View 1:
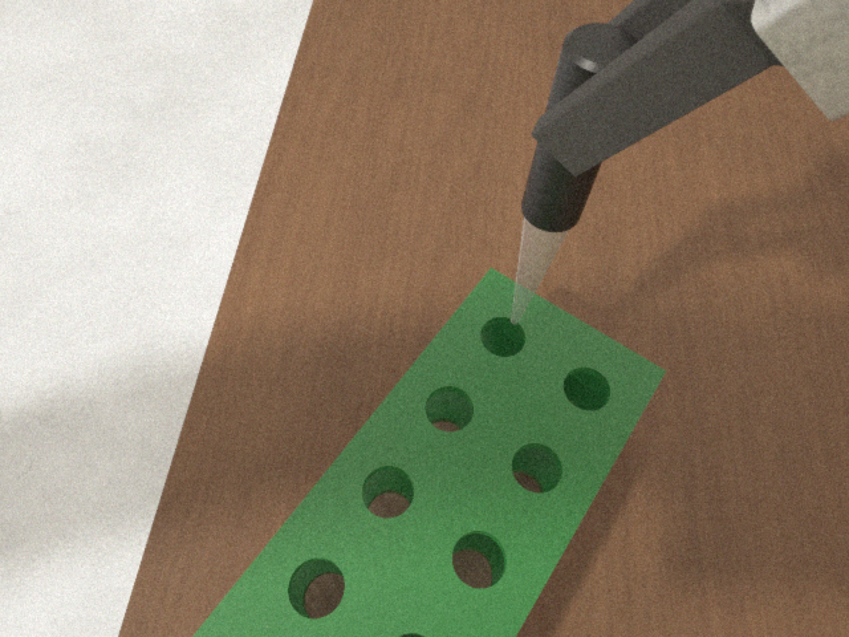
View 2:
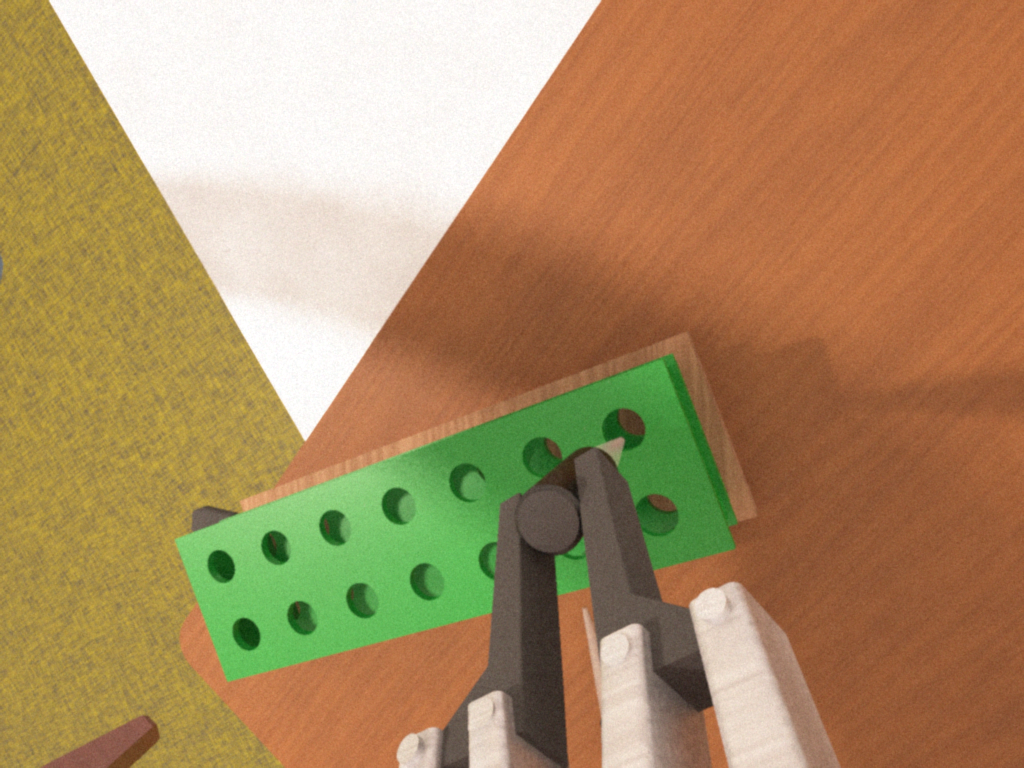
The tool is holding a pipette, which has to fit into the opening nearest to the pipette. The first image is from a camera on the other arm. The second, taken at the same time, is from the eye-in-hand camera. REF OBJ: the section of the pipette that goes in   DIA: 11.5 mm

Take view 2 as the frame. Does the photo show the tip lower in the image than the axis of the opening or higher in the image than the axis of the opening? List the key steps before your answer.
Tip at (620, 441), opening at (623, 429)
Gap along the axis ≈ 11.1 mm
Pushed straight in, it lands at (626, 434)
Its miss has a component of 4.7 px down in the image
Scale that way ≈ 3.02 px/mm
Offset = 4.7 / 3.02 = 1.6 mm
Answer: Lower

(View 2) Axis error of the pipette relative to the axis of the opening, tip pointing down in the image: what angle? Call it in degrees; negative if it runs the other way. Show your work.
Tip at (620, 441)
50 mm back along its center line: (589, 475)
If it were straight, that would be at (584, 478)
The difference has a component of 4.2 px up in the image
At about 4.02 px/mm, that's 4.2 / 4.02 = 1.0 mm
Its tail end leans asin(1.0 / 50) = 1° that way, so its tip points down in the image
Answer: +1

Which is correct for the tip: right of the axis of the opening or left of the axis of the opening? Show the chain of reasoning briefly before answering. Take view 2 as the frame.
Tip at (620, 441), opening at (623, 429)
Gap along the axis ≈ 11.1 mm
Pushed straight in, it lands at (626, 434)
Its miss has a component of 3.5 px right
Scale that way ≈ 3.07 px/mm
Offset = 3.5 / 3.07 = 1.1 mm
Answer: Right
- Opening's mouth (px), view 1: (503, 336)
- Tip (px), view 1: (514, 321)
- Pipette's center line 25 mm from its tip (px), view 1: (530, 271)
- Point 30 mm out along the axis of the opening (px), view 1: (518, 284)
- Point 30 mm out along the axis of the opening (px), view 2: (605, 447)
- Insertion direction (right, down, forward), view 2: [0.33, -0.11, 0.94]
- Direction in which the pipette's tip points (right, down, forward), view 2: [0.30, -0.09, 0.95]
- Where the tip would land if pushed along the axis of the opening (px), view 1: (508, 338)
